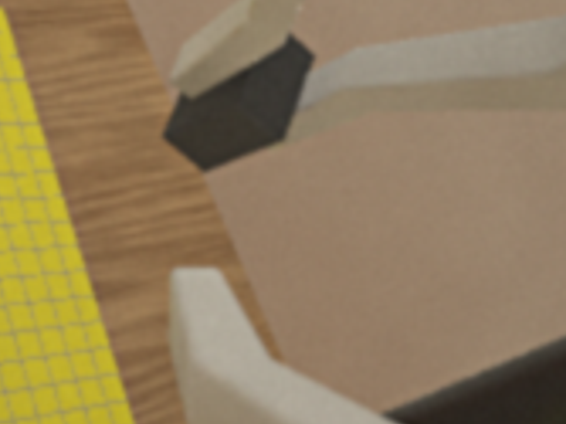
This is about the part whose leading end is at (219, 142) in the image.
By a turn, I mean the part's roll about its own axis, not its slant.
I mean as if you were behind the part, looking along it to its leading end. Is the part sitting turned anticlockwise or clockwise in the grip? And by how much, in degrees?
6 degrees anticlockwise
